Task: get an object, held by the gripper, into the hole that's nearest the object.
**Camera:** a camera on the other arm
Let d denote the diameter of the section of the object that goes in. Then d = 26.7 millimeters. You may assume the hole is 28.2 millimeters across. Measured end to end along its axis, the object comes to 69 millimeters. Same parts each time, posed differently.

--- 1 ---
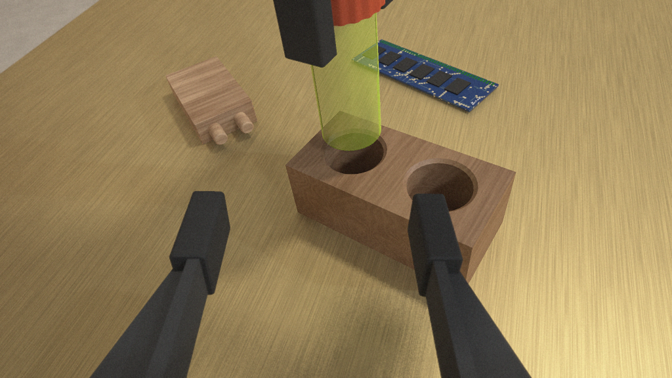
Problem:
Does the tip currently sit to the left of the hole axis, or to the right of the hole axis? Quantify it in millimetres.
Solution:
0 mm
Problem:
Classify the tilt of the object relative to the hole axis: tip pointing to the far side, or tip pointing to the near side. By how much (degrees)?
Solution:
0°
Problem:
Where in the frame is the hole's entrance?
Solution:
(353,150)
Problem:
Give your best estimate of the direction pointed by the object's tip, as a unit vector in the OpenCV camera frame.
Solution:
[0.10, 0.67, 0.74]

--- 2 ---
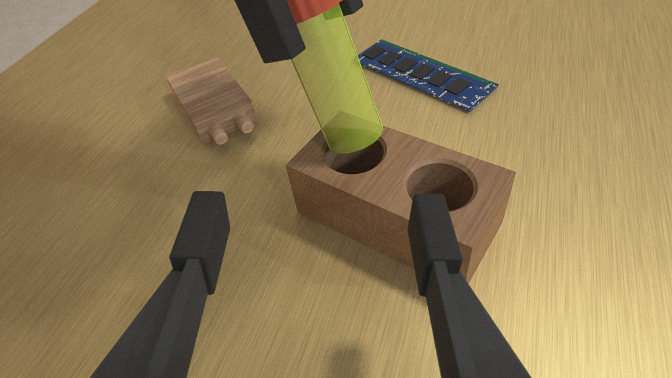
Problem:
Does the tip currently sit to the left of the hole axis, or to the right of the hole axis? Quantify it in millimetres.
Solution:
2 mm right
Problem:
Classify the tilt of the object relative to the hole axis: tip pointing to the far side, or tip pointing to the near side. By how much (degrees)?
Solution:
16° to the near side
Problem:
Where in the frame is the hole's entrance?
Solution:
(353,150)
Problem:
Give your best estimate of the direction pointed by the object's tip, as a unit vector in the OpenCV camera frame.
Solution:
[0.36, 0.79, 0.50]
